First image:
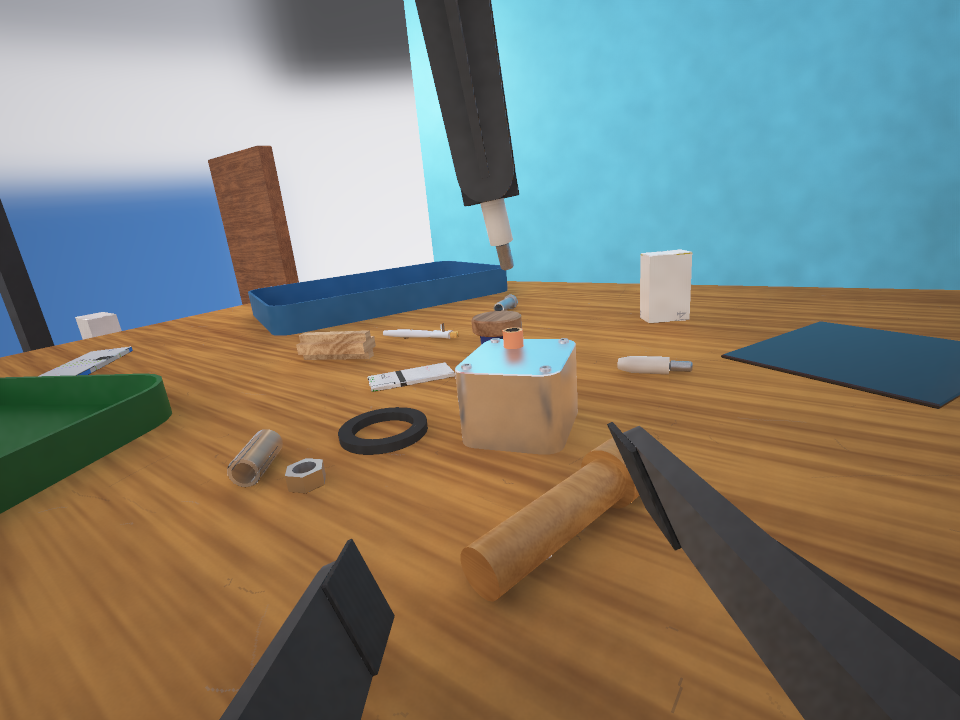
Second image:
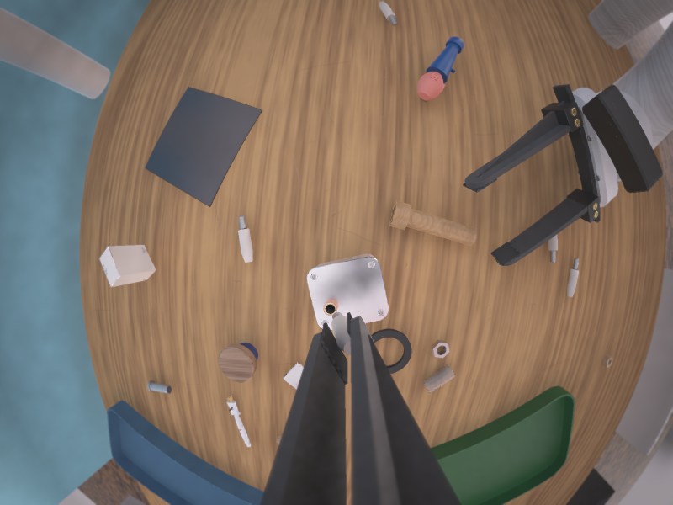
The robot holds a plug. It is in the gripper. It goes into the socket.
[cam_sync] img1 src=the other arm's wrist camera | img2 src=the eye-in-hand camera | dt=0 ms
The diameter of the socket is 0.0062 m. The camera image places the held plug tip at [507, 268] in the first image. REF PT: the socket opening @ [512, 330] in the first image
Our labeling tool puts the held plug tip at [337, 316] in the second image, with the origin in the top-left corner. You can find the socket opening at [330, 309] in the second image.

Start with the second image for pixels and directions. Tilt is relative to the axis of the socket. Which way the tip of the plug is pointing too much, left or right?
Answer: It points too much to the left.

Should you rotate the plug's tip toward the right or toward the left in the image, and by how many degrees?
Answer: Toward the right, 13°

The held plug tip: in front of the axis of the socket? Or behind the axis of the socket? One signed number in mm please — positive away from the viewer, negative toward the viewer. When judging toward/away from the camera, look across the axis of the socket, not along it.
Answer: -5.4

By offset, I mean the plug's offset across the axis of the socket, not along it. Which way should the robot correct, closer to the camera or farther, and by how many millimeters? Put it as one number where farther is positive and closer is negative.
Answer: +5.4 mm

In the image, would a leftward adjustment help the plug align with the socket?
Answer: Yes

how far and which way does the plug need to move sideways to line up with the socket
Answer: 5.2 mm left
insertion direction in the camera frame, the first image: [0.09, 0.95, 0.30]
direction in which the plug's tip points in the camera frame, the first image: [0.25, 0.86, 0.44]
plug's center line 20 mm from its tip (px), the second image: [344, 331]
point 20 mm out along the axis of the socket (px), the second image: [326, 318]
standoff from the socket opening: 27.7 mm
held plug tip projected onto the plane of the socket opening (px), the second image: [340, 303]
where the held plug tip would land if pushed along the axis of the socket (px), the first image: [512, 334]

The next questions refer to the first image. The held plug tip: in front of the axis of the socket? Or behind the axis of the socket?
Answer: in front

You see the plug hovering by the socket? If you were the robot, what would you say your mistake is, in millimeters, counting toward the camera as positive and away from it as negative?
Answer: +7.5 mm
